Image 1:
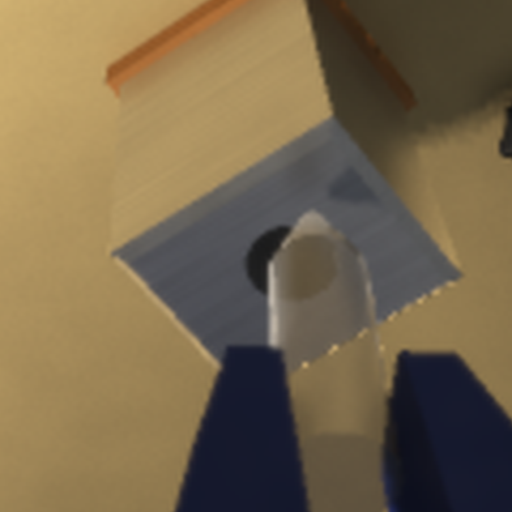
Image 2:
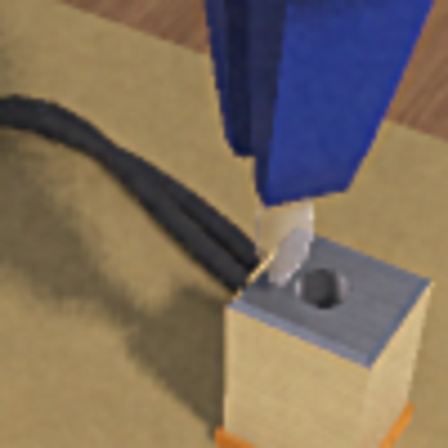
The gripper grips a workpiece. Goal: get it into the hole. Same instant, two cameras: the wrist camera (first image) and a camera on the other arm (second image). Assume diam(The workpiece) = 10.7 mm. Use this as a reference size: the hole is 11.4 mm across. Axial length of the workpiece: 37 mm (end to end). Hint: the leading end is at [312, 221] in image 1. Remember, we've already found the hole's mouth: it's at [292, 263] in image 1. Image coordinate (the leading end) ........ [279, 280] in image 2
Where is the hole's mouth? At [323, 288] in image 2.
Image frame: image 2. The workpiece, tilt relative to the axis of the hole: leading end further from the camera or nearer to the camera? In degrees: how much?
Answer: Further, 3°
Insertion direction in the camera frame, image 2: [0.01, 0.58, 0.81]
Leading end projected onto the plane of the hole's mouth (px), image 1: [308, 199]
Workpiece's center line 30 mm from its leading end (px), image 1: [333, 416]

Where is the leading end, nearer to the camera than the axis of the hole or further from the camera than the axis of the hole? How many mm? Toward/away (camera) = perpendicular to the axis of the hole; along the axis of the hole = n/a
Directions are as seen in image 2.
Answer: Nearer, 3 mm

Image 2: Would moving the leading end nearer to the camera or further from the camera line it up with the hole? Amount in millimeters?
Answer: Further, 3 mm
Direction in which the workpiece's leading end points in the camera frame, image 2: [0.00, 0.54, 0.84]
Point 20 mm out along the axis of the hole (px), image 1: [310, 384]
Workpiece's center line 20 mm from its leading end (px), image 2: [285, 206]
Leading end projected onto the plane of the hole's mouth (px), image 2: [278, 295]
